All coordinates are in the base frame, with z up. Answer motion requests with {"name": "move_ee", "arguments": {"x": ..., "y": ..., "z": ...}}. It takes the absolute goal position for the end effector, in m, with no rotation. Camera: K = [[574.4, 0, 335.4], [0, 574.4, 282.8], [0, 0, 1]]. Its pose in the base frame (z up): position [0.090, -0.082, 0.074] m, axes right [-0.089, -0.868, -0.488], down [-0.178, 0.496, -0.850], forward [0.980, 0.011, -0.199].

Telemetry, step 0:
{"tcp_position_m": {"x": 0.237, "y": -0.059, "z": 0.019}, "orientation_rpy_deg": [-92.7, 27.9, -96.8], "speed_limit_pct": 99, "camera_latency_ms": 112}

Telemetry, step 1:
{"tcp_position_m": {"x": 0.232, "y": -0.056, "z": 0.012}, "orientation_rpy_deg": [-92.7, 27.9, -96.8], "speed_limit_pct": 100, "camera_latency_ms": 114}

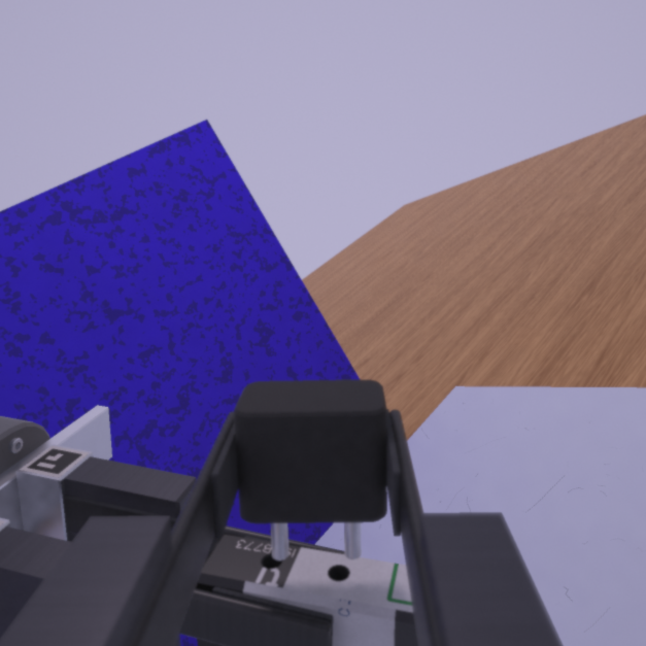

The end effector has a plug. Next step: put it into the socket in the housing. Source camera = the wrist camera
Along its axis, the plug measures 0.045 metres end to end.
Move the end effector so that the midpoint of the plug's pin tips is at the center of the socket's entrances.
{"name": "move_ee", "arguments": {"x": 0.237, "y": -0.050, "z": 0.008}}
